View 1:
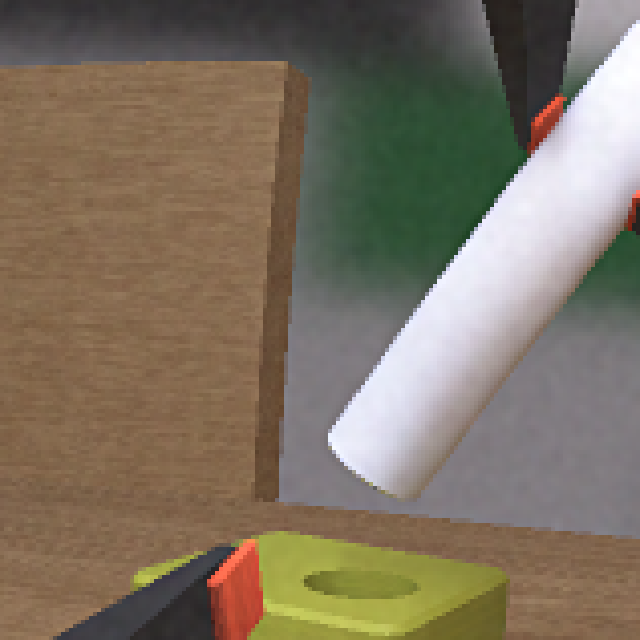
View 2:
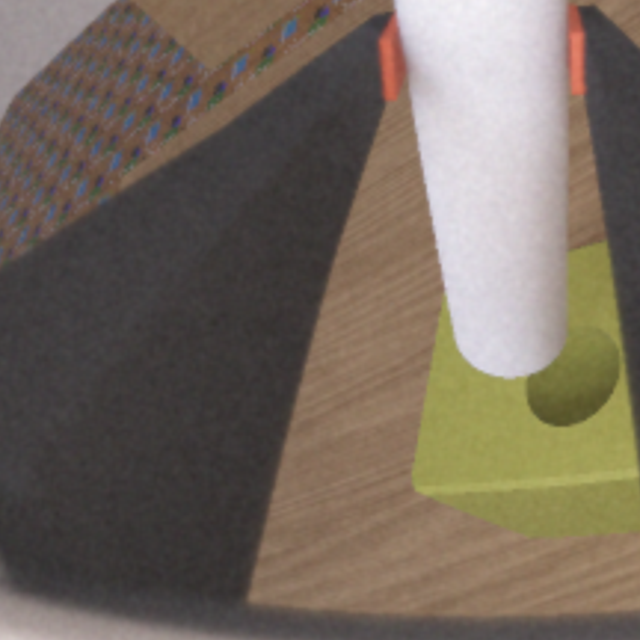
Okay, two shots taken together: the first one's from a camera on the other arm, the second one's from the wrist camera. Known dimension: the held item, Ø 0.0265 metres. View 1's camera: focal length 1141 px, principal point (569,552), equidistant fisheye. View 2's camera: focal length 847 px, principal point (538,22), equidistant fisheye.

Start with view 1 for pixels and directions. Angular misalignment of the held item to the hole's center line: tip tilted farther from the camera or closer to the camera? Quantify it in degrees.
Farther, 12°
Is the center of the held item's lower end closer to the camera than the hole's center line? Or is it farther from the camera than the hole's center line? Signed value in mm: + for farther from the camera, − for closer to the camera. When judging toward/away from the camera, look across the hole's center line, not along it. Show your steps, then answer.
View 1: tip at (371,468), hole at (360,584)
View 2: tip at (511,330), hole at (571,375)
Let g be the gap along the axis, d the offset away from view 1's camera, and s the offset to the right in view 1
s ≈ 1.1 mm
In view 1 it looks 27.8 mm out along the axis: 0.97 g + 0.25 d = 27.8
In view 2 it looks 17.7 mm out along the axis: 0.64 g + 0.7 d - 0.32 s = 17.7
Solving: g = 28.8 mm, d = -0.5 mm
=> -0.5
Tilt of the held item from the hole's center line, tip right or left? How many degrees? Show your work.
Tip at (371,468)
50 mm back along its center line: (494,299)
If it were straight, that would be at (387,259)
The difference has a component of 108.7 px right
At about 4.3 px/mm, that's 108.7 / 4.3 = 25.3 mm
Its tail end leans asin(25.3 / 50) = 30° that way, so its tip points left
=> Left, 30°
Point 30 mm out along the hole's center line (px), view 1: (367,462)
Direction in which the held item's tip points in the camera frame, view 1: [-0.60, 0.76, 0.25]
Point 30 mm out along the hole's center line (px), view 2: (504,328)
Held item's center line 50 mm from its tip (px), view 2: (498,195)
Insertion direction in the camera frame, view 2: [0.55, 0.64, 0.53]
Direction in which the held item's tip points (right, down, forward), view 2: [0.02, 0.79, 0.62]
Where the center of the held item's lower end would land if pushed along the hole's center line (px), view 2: (575,375)
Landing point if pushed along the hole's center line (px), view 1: (365,585)
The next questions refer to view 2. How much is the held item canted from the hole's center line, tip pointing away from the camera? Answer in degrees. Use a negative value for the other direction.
23
